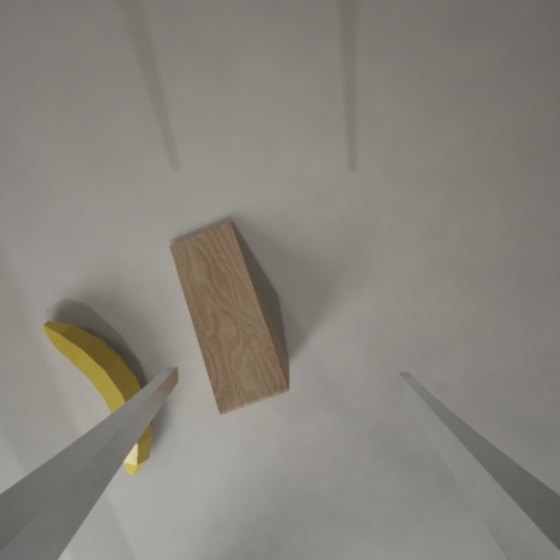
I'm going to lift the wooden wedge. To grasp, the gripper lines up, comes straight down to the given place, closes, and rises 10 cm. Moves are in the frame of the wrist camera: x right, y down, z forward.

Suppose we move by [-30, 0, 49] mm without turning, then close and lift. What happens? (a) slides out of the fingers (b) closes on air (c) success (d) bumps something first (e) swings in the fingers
b

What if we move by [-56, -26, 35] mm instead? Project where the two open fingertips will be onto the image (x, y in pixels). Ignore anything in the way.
[105, 313] and [282, 316]

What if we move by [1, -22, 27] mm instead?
[195, 322] and [381, 325]

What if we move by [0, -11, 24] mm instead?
[192, 341] and [380, 345]
